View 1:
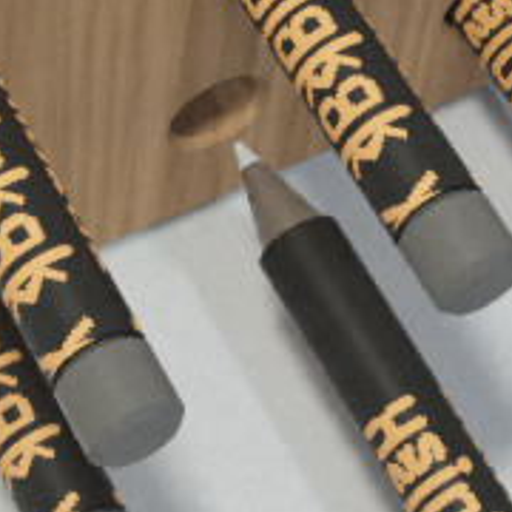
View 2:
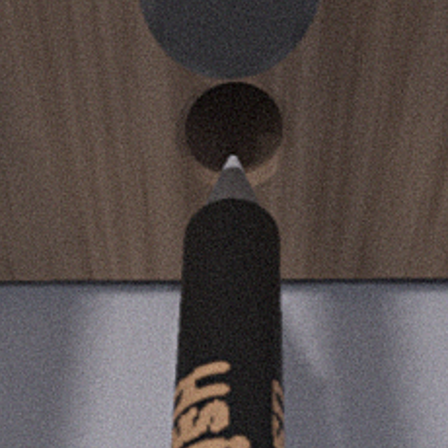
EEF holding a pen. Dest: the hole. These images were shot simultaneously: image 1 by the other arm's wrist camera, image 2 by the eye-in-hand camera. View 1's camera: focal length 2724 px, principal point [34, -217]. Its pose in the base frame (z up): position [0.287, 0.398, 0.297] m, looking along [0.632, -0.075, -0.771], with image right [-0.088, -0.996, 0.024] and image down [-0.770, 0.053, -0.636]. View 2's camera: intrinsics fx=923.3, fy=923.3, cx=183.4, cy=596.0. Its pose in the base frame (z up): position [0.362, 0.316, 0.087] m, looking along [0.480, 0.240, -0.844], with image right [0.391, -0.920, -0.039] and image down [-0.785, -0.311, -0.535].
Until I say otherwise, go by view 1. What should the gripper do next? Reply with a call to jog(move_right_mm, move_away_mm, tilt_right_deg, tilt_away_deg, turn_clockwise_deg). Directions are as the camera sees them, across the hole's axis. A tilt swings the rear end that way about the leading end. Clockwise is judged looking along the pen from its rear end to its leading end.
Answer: jog(0.0, 0.1, 0, 0, 0)
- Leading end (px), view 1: [237, 144]
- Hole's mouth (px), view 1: [218, 113]
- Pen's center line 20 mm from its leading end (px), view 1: [321, 280]
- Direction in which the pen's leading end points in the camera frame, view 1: [-0.44, -0.70, 0.56]
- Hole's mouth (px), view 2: [233, 136]
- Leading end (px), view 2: [233, 159]
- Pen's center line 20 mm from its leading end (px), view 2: [231, 273]
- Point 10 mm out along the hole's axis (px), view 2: [232, 187]
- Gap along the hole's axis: 4.8 mm
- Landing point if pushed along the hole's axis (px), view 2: [233, 135]
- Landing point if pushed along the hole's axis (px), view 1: [217, 112]
